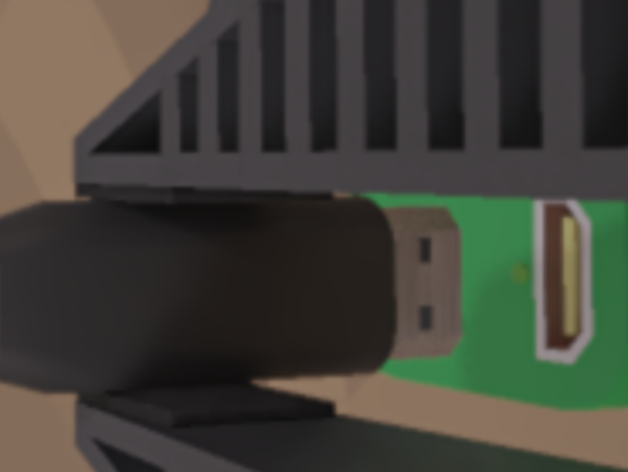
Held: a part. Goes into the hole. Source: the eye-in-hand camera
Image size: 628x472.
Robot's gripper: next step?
It's lined up and straight, so slide it straight in.

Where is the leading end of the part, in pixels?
(446, 281)

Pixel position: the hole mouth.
(562, 276)

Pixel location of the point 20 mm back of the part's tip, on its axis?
(262, 288)

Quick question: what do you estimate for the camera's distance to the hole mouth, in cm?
17.3 cm

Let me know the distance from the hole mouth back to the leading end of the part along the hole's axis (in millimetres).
13.5

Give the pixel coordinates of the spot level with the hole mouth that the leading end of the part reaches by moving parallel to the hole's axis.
(563, 276)

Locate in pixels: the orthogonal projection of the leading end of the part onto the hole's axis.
(446, 281)

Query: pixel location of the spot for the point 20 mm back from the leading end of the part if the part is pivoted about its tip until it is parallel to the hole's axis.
(262, 287)
